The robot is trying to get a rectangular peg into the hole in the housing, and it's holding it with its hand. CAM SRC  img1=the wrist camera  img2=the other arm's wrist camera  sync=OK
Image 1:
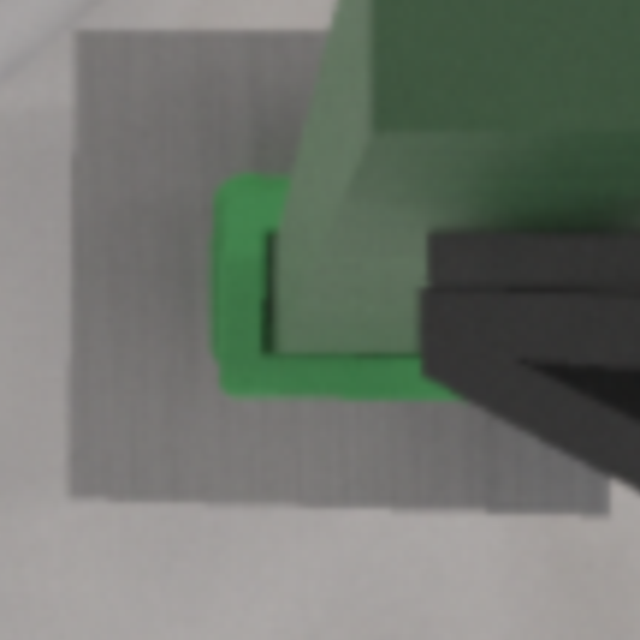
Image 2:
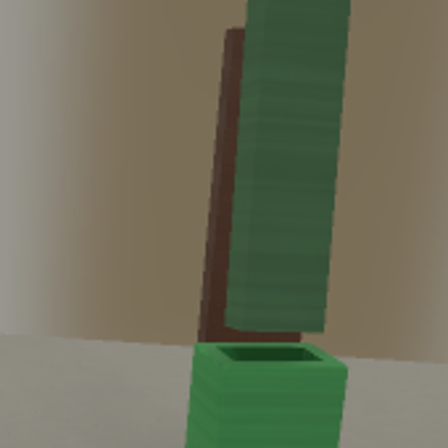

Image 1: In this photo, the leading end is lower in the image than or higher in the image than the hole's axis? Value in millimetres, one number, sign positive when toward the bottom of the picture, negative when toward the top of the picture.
0
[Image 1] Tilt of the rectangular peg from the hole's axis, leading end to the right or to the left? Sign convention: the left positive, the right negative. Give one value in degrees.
+1
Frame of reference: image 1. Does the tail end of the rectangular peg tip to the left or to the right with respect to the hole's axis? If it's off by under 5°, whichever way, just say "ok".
ok
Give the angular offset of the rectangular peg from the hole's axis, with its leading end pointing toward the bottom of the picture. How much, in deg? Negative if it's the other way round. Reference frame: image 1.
+8
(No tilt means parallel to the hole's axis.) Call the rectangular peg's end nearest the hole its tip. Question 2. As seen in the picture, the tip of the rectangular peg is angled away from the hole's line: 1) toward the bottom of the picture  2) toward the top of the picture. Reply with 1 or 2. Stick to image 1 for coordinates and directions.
1
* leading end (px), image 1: (376, 299)
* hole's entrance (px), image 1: (370, 295)
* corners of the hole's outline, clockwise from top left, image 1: (263, 231), (481, 234), (478, 360), (261, 355)
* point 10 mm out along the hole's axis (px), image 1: (377, 300)
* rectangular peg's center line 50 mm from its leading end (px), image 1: (446, 214)
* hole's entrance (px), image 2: (269, 354)
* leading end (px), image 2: (273, 329)
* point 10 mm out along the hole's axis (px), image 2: (275, 301)
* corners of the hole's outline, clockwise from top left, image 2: (215, 346), (303, 347), (325, 361), (234, 361)
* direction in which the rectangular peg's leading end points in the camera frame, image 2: [-0.05, 0.99, 0.13]
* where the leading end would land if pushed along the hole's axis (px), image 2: (271, 354)
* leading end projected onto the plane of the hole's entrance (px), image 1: (372, 296)
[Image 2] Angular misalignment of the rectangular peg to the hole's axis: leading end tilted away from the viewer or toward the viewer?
toward
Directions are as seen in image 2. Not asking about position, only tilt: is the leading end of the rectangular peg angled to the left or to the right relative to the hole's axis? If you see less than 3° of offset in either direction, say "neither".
neither
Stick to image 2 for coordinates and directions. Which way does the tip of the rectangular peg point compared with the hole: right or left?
Right
